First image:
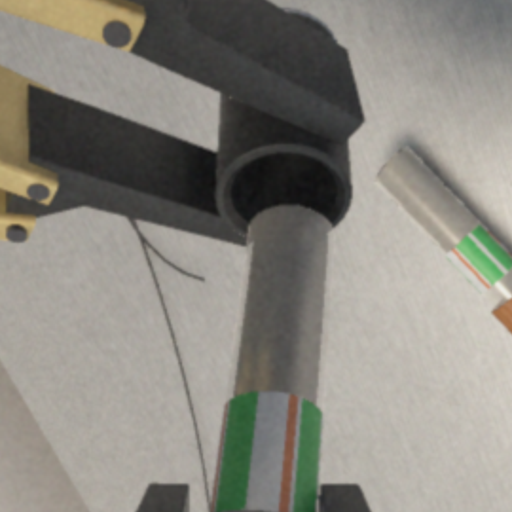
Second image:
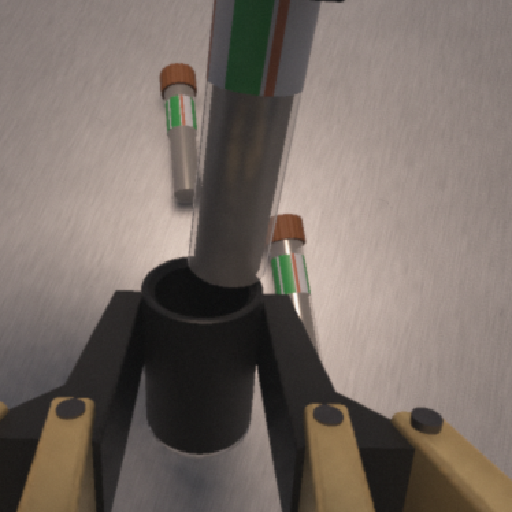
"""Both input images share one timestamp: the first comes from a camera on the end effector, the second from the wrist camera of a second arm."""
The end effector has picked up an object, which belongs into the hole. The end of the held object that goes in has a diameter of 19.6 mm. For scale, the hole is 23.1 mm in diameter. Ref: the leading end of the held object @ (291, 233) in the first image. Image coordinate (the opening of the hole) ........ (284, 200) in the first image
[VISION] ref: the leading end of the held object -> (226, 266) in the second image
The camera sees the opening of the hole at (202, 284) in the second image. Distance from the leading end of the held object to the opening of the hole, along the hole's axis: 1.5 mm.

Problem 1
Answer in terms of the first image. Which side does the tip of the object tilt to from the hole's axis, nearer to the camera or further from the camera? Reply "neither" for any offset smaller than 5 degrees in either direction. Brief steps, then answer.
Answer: If it were straight, the object would be seen about 48° from end-on
It's seen about 50° from end-on
Its tail end leans 50 - 48 = 2° further from the camera, so its tip points nearer to the camera
Answer: neither
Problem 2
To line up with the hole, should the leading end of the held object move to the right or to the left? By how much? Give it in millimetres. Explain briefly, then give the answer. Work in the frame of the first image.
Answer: Tip at (291, 233), hole at (284, 200)
Gap along the axis ≈ 1.5 mm
Pushed straight in, it lands at (291, 227)
Its miss has a component of 7.2 px to the right
Scale that way ≈ 4.55 px/mm
Offset = 7.2 / 4.55 = 1.6 mm
Answer: Left, 1.6 mm
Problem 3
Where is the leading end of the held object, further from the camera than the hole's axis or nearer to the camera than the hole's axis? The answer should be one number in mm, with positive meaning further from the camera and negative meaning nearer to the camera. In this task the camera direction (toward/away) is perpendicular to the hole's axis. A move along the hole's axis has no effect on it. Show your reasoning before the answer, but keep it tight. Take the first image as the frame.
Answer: The first image: tip at (291, 233), hole at (284, 200)
The second image: tip at (226, 266), hole at (202, 284)
Let g be the gap along the axis, d the offset away from the first image's camera, and s the offset to the right in the first image
s ≈ 1.6 mm
In the first image it looks 7.0 mm out along the axis: 0.71 g + 0.7 d - 0.01 s = 7.0
In the second image it looks 5.8 mm across the axis (right is positive): 0.8 d - 0.6 s = 5.8
Solving: g = 1.6 mm, d = 8.4 mm
Answer: +8.4
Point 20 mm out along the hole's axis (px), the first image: (285, 275)
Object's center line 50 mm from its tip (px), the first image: (271, 436)
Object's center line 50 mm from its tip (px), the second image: (257, 58)
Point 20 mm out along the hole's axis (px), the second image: (204, 208)
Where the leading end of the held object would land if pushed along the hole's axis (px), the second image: (225, 271)
